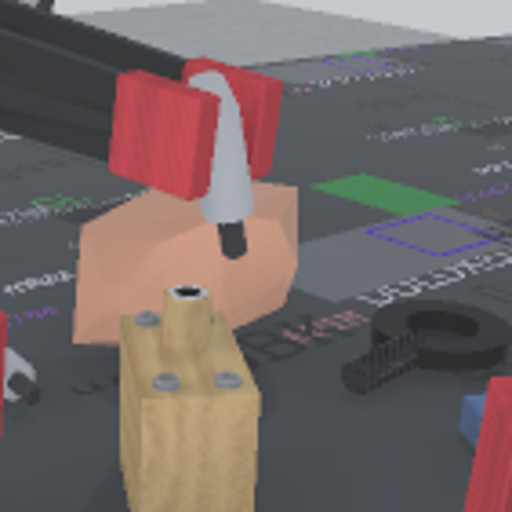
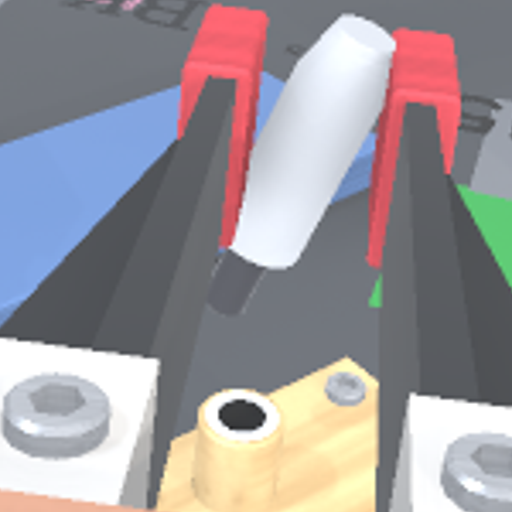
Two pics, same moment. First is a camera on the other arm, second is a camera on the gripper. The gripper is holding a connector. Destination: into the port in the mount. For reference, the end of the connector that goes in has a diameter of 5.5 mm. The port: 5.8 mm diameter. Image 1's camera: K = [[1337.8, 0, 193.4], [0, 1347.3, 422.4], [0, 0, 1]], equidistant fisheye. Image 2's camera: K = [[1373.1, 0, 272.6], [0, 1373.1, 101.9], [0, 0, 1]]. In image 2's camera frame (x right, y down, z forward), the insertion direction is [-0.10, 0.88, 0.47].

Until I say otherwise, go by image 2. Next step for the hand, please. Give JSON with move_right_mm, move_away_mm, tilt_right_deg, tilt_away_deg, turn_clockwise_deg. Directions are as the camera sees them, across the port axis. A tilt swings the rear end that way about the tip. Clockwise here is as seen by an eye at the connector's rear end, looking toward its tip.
{"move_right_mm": 3.9, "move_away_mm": -8.9, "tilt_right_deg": -19, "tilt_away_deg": 0, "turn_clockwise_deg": 0}

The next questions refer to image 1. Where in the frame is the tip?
(235, 254)

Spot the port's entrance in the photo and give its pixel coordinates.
(188, 292)

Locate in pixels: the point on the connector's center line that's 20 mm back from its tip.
(221, 171)

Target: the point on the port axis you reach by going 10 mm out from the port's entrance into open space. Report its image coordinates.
(189, 246)

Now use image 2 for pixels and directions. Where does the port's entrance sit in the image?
(242, 415)

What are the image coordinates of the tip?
(220, 305)

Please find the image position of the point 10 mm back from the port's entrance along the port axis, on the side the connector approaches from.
(249, 349)

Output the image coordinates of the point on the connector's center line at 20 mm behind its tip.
(289, 178)

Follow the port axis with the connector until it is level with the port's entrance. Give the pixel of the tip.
(214, 365)

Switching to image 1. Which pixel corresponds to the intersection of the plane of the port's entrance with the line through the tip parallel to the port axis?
(233, 296)
